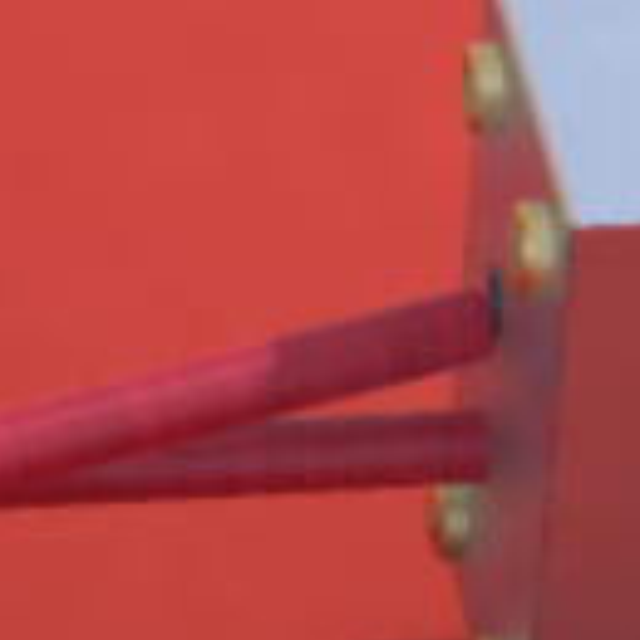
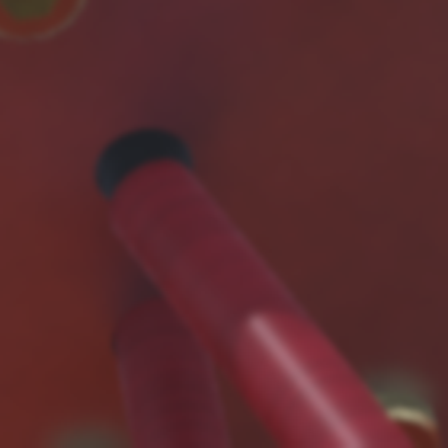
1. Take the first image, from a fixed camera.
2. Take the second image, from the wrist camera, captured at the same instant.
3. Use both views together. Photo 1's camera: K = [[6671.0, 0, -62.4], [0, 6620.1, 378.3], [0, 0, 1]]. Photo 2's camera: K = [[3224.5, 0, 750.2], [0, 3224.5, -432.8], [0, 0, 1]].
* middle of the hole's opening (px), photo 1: x=495, y=304
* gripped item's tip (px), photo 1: x=481, y=322
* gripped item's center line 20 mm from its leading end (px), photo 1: x=169, y=405
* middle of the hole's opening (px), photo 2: x=143, y=168
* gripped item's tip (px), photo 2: x=148, y=196
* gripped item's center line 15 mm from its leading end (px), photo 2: x=285, y=369
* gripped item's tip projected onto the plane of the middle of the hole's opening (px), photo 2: x=147, y=188
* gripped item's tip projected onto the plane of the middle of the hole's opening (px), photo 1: x=493, y=321
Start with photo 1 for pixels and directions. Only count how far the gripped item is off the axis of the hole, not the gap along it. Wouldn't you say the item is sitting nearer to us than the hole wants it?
No
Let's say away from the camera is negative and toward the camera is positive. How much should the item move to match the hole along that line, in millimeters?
+0.7 mm
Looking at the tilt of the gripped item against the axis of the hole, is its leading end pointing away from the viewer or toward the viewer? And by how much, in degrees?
away, 14°
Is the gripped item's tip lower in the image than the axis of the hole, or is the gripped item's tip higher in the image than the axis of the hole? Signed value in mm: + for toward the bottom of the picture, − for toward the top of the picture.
1.0
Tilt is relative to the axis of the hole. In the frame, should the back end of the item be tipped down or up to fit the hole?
up
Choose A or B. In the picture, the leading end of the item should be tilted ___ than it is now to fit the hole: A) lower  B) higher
A
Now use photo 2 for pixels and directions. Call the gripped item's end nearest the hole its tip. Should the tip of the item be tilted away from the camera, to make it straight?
Yes
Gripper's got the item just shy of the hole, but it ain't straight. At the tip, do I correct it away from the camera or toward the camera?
Away
